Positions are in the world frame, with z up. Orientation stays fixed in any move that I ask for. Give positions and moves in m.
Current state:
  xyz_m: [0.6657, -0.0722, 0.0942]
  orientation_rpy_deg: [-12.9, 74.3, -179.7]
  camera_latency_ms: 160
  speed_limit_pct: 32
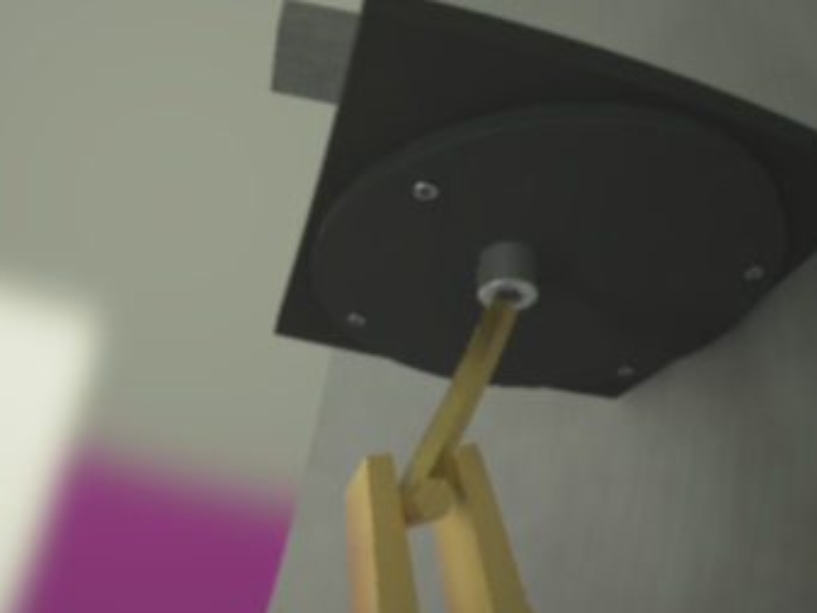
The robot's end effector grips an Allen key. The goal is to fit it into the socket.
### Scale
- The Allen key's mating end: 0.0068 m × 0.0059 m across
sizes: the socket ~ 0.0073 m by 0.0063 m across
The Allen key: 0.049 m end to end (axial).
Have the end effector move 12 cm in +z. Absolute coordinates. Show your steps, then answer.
Now at [0.6657, -0.0722, 0.0942]
Move by [0.0000, 0.0000, 0.1200]
x: 0.6657 + 0.0000 = 0.6657
y: -0.0722 + 0.0000 = -0.0722
z: 0.0942 + 0.1200 = 0.2142
Answer: [0.6657, -0.0722, 0.2142]

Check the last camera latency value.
160 ms
